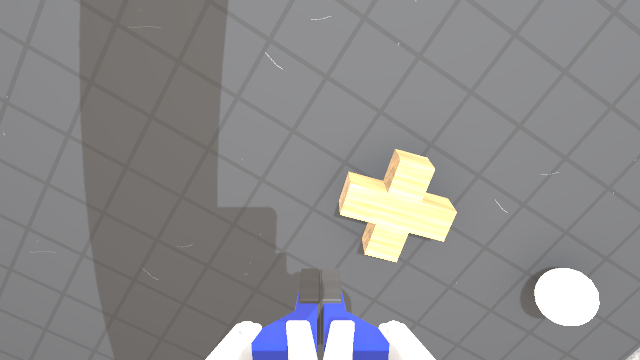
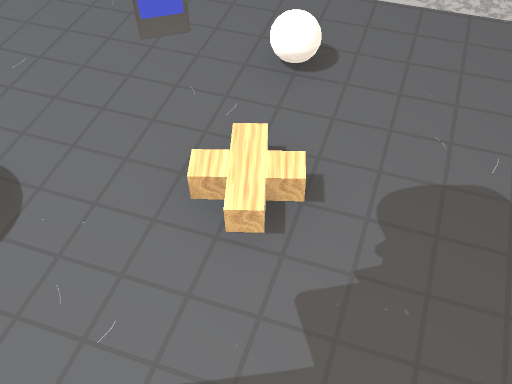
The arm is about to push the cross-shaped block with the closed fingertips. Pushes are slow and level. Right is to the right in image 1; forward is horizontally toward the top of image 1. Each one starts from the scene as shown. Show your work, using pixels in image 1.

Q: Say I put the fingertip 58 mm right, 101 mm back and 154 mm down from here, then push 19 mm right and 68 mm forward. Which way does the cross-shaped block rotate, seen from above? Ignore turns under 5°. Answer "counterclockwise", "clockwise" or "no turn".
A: Center of mass: (395, 206)
Path: (393, 276) to (426, 198)
Looking along the push, its line passes 19 mm right of the center of mass.
Pushing on the right turns it counterclockwise.
Answer: counterclockwise

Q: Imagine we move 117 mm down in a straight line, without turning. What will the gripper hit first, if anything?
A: Path of the gripper's tip: (320, 289) to (320, 173)
Height above the table: 166 mm to 50 mm
Nothing is in the way.
Answer: Nothing

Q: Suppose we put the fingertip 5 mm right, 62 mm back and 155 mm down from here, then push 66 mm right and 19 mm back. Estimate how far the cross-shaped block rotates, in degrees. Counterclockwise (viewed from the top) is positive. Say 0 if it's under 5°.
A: Center of mass: (395, 206)
Path: (326, 231) to (411, 253)
Looking along the push, its line passes 34 mm right of the center of mass.
Pushing on the right turns it counterclockwise.
Answer: 49

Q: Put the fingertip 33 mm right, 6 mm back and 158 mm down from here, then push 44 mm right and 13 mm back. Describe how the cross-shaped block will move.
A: Center of mass: (395, 206)
Path: (367, 159) to (426, 175)
Looking along the push, its line passes 28 mm left of the center of mass.
Pushing on the left turns it clockwise.
Answer: It slides, and turns clockwise by about 40° (seen from above).

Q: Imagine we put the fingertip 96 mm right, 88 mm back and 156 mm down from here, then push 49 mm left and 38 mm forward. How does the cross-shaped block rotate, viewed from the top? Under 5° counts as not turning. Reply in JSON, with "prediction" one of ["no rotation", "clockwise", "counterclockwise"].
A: Center of mass: (395, 206)
Path: (443, 260) to (382, 217)
Looking along the push, its line passes 13 mm left of the center of mass.
Pushing on the left turns it clockwise.
Answer: {"prediction": "clockwise"}
